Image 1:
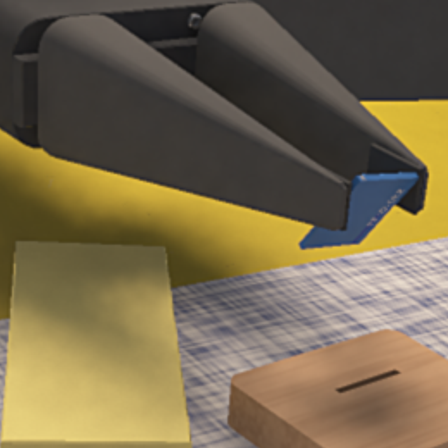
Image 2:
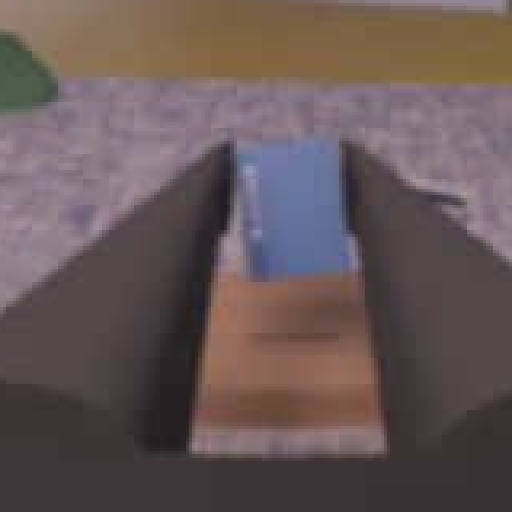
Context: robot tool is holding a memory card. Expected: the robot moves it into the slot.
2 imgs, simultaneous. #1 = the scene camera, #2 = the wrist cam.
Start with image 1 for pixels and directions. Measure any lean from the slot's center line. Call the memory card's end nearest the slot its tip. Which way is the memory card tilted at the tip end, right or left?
Left
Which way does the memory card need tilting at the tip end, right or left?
Right
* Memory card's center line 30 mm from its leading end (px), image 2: (284, 151)
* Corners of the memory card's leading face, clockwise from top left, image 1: (297, 244), (356, 238), (359, 244), (300, 250)
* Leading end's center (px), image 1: (329, 244)
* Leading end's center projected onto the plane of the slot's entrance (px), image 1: (316, 348)
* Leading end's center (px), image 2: (300, 275)
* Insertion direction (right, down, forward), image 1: [-0.13, 0.87, 0.48]
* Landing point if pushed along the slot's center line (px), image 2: (299, 389)
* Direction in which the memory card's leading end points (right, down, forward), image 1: [-0.56, 0.53, 0.63]
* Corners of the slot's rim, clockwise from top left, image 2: (251, 334), (340, 333), (340, 339), (251, 340)
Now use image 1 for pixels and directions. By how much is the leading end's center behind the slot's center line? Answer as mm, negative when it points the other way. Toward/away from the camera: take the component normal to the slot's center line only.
16.5
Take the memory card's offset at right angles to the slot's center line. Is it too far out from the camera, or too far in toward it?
Too far out from the camera, 16.5 mm.
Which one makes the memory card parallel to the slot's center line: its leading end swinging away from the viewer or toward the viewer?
Toward
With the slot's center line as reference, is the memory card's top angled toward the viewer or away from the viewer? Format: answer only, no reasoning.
Toward
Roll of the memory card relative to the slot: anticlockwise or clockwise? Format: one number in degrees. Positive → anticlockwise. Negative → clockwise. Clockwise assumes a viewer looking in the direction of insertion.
-1
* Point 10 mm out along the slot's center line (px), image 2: (296, 308)
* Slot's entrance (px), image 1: (368, 381)
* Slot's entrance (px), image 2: (296, 337)
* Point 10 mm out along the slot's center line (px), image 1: (372, 351)
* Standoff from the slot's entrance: 35.0 mm
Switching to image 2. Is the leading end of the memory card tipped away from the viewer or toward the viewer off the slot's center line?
Toward
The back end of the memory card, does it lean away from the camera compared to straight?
Yes
